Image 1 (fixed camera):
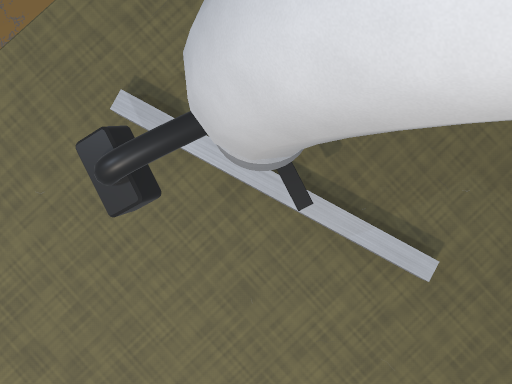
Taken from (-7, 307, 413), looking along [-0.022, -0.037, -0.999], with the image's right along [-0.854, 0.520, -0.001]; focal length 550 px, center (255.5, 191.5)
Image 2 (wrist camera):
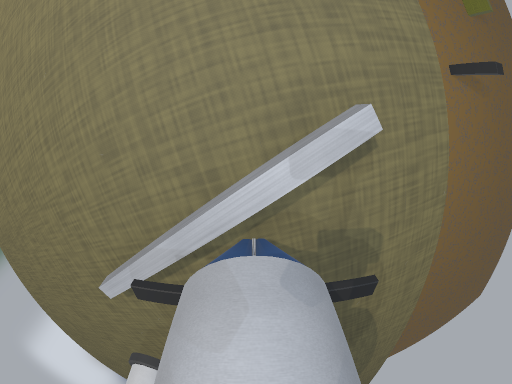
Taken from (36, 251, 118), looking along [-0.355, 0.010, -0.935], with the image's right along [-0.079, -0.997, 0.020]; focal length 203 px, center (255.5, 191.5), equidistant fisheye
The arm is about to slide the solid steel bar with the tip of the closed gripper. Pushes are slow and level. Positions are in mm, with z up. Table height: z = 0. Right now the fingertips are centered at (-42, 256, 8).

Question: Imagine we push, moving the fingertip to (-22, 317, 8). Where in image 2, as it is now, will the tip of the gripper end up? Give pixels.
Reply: (160, 222)

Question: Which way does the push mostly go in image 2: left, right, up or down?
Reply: left

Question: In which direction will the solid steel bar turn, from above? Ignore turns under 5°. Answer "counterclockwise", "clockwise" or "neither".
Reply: neither

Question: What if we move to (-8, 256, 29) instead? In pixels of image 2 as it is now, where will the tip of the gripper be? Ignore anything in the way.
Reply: (248, 211)

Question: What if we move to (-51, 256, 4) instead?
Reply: (254, 250)

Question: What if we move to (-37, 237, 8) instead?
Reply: (282, 234)
